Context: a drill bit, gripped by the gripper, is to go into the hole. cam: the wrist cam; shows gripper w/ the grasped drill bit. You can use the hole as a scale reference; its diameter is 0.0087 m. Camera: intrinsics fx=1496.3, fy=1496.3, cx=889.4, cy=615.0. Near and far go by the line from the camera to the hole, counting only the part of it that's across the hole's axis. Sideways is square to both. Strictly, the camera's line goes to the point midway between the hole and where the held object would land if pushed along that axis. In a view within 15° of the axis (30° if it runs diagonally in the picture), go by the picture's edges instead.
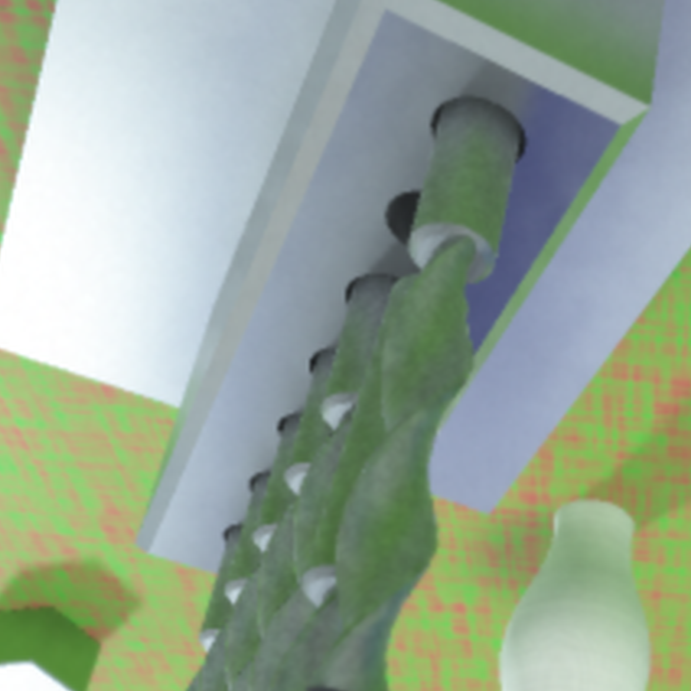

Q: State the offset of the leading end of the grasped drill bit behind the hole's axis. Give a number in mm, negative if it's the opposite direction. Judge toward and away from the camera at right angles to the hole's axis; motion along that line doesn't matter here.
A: 0.8

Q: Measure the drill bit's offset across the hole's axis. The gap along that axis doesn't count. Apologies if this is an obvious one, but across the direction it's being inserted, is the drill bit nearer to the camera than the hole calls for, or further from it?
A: further

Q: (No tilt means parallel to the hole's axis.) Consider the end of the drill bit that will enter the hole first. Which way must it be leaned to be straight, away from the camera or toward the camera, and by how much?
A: Toward the camera, 3°

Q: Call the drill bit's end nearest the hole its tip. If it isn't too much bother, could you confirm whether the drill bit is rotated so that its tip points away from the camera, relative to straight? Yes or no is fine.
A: Yes

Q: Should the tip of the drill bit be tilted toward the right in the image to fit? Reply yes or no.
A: no

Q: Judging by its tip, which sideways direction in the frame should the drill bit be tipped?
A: Left

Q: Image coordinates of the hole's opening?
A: [430, 224]

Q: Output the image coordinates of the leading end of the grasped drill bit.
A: [431, 297]

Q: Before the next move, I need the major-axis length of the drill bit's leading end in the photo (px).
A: 64 px

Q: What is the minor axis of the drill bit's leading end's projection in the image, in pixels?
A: 42 px

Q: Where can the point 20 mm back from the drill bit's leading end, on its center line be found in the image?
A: [387, 450]

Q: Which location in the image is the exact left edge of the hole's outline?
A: [385, 211]

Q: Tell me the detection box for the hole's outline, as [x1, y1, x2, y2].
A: [385, 190, 474, 256]

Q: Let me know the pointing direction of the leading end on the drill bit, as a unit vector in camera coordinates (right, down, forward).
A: [0.02, -0.81, 0.58]

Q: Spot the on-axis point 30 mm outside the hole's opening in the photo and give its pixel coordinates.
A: [373, 462]

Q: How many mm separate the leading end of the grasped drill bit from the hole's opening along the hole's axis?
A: 8.7 mm

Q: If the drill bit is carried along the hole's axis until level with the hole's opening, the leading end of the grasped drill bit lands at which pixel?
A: [445, 234]
